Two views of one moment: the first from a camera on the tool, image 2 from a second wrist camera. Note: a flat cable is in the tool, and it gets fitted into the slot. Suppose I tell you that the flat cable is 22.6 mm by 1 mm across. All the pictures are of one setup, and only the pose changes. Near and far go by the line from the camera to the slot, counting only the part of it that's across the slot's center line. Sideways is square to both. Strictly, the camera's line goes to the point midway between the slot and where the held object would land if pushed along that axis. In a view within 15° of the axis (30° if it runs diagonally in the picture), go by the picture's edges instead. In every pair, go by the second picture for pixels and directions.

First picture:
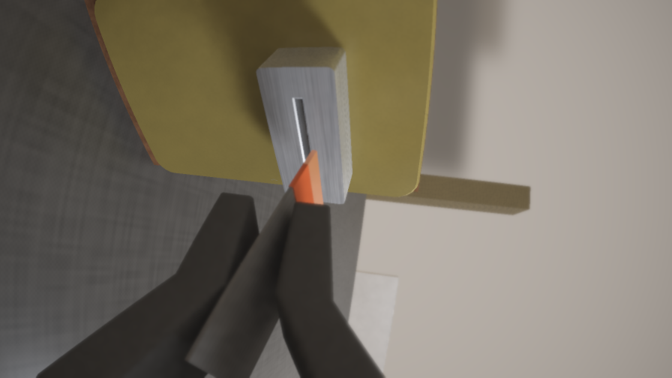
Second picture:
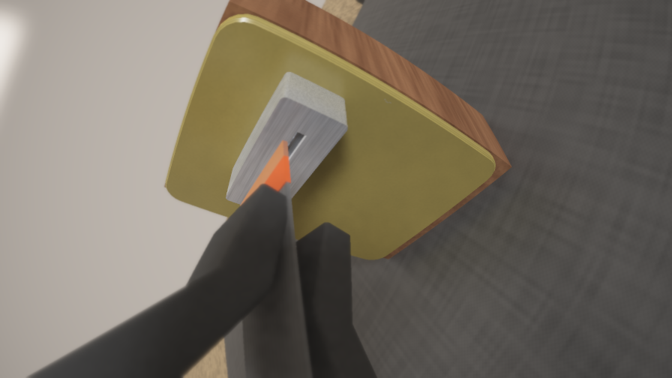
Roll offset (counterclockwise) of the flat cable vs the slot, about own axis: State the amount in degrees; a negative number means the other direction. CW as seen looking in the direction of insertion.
-1
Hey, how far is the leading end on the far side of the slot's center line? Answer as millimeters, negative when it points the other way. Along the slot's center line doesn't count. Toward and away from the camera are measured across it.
-6
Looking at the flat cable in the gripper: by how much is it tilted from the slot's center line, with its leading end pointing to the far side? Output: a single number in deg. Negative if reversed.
-2
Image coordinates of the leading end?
(260, 176)
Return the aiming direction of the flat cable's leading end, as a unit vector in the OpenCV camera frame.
[-0.15, -0.78, 0.60]

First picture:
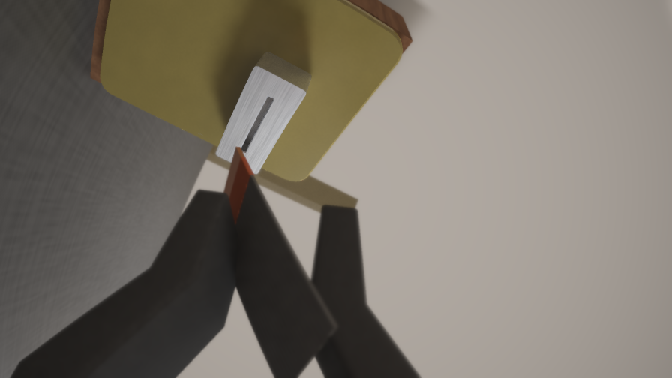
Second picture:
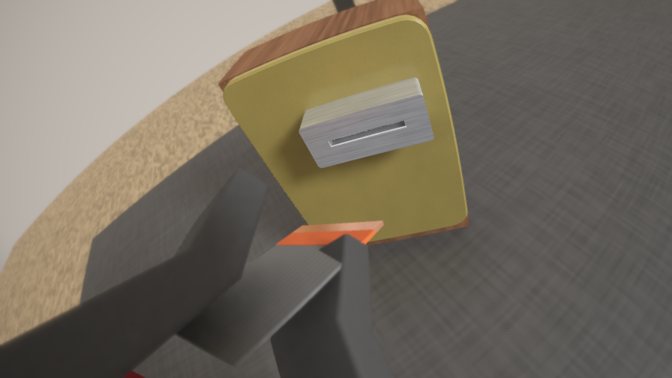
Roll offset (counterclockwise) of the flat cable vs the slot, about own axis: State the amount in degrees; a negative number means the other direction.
5
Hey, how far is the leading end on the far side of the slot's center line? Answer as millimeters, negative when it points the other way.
2
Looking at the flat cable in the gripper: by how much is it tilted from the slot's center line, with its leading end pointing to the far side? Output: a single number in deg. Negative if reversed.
20
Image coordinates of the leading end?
(339, 225)
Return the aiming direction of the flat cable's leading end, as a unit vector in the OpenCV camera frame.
[0.54, -0.35, 0.77]

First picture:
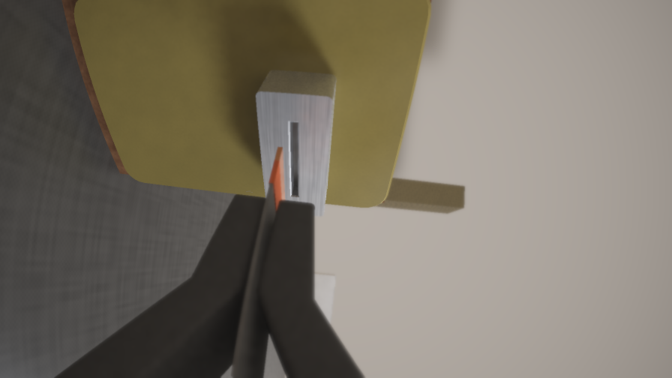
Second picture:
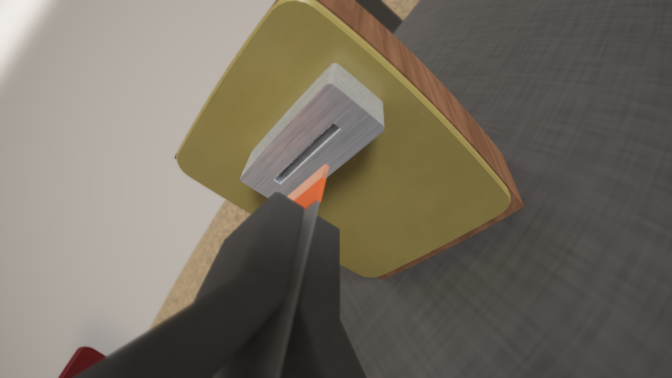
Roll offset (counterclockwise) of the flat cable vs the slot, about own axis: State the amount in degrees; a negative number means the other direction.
0
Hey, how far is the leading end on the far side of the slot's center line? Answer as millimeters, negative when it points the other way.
2
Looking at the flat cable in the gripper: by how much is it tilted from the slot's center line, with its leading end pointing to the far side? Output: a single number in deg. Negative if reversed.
1
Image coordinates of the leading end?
(294, 193)
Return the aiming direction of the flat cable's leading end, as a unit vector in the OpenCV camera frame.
[0.14, -0.67, 0.73]

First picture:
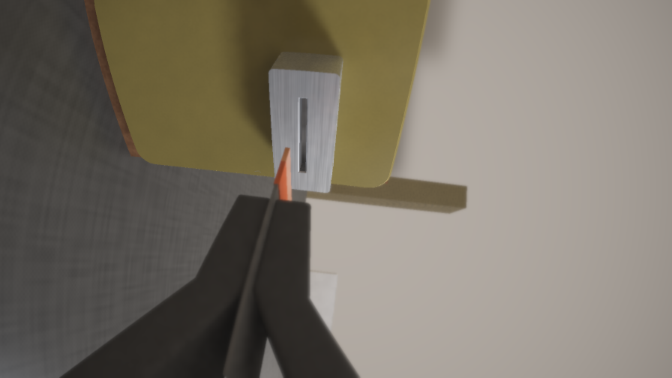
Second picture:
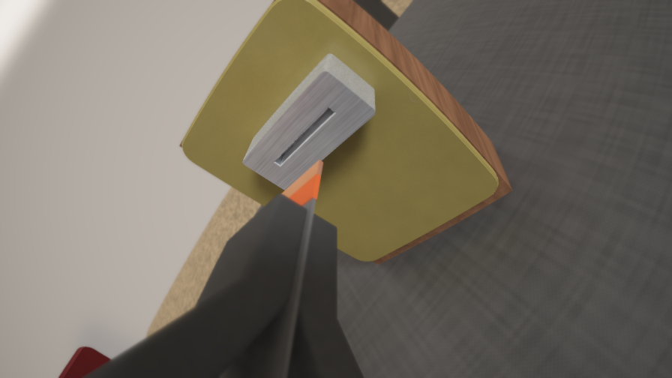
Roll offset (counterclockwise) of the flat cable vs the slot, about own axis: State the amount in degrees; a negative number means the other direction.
0
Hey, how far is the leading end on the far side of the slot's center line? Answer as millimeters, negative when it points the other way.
0
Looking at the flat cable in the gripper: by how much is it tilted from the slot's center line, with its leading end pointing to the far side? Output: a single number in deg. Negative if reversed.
0
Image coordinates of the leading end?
(288, 189)
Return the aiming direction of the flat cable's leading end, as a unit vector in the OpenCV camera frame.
[0.09, -0.70, 0.71]

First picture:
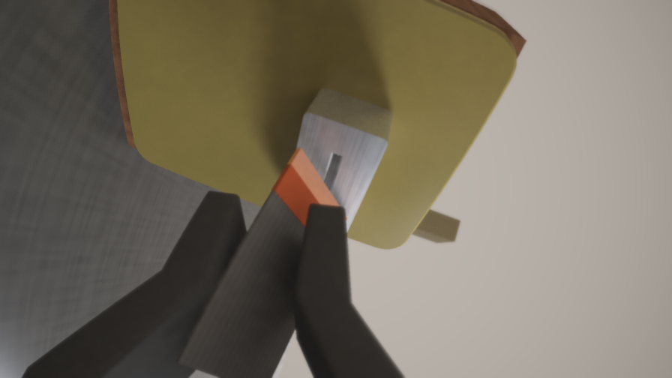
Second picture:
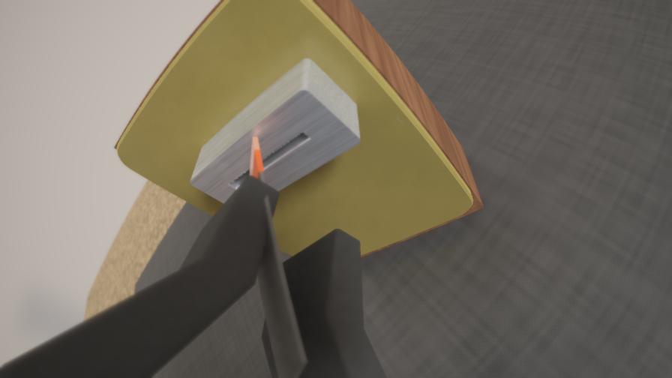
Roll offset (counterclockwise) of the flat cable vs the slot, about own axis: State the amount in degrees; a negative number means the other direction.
36
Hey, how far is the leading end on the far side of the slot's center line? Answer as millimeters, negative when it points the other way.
4
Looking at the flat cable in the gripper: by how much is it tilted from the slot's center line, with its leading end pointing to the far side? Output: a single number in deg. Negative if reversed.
10
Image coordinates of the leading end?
(251, 180)
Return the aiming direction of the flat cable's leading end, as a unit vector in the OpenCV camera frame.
[-0.28, -0.69, 0.67]

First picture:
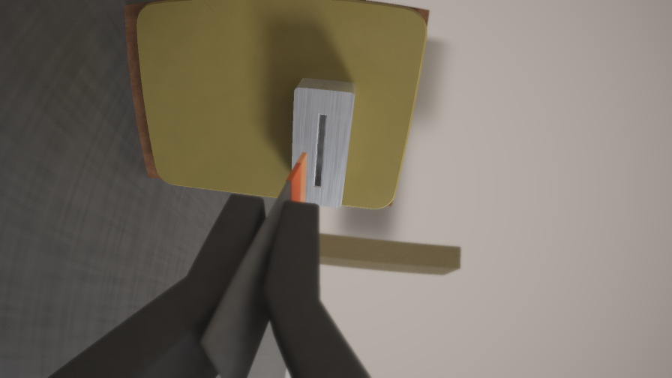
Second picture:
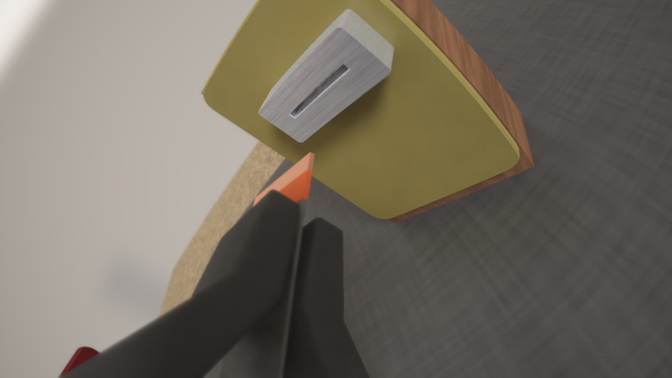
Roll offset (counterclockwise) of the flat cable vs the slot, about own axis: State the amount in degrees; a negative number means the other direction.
0
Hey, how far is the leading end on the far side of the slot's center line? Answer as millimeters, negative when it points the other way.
2
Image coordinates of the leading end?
(281, 178)
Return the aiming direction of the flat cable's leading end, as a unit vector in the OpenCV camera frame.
[0.09, -0.83, 0.56]
